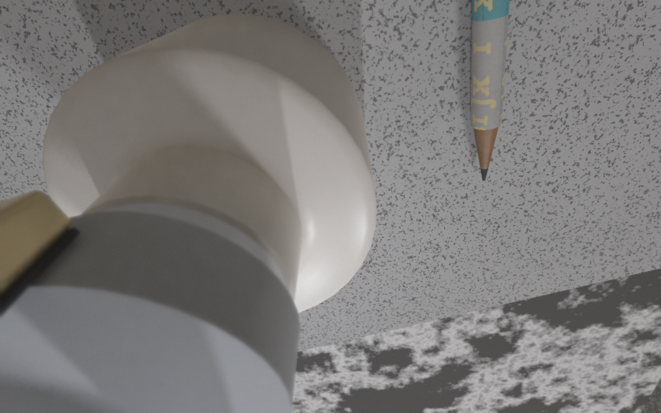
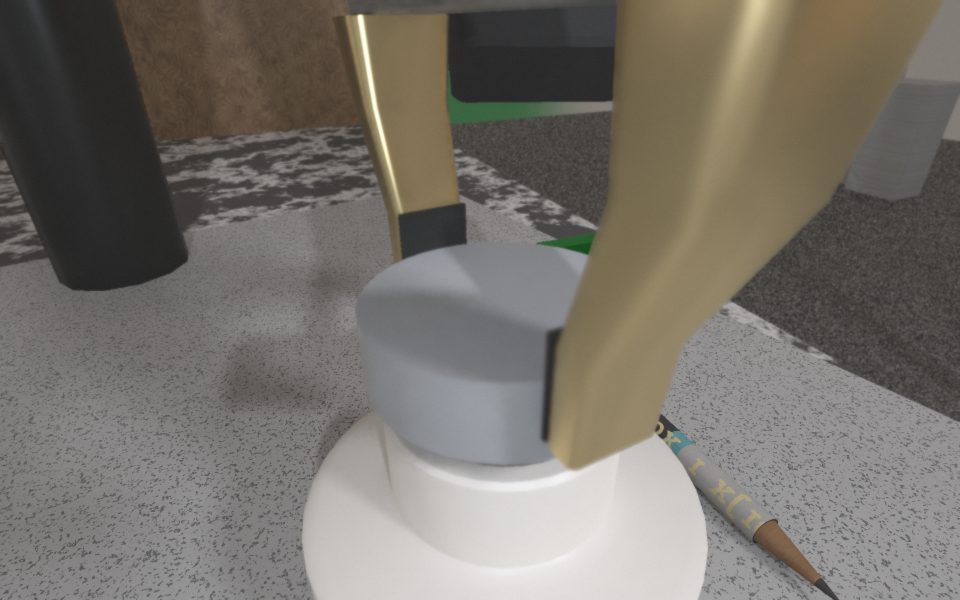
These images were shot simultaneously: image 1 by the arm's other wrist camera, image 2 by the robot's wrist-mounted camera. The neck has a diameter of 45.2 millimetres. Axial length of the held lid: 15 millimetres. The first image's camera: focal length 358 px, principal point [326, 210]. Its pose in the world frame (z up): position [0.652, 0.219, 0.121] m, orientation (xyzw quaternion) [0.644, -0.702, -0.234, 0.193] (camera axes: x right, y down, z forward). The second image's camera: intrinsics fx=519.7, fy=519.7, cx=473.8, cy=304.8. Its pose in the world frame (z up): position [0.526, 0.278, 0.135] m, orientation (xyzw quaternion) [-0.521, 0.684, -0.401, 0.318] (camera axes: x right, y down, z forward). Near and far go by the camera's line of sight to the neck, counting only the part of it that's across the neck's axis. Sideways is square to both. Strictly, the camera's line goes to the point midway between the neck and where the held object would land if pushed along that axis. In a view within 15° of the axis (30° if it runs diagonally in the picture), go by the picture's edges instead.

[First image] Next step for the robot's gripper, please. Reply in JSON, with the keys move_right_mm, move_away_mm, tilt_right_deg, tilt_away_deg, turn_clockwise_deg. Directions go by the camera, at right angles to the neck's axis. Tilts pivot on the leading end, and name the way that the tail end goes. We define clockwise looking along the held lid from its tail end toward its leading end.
{"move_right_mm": 0.3, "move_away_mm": 0.1, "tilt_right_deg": 0, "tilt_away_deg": 0, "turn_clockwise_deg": 0}
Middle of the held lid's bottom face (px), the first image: [166, 319]
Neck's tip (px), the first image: [180, 294]
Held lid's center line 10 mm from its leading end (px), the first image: [141, 371]
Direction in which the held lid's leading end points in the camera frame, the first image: [0.03, -0.58, 0.82]
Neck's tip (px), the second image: [501, 393]
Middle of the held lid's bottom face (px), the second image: [501, 366]
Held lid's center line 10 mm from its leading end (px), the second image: [501, 318]
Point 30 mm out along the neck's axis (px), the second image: [503, 246]
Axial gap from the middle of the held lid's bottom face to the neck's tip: 6 mm
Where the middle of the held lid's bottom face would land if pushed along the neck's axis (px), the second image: [500, 393]
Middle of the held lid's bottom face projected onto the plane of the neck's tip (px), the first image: [178, 293]
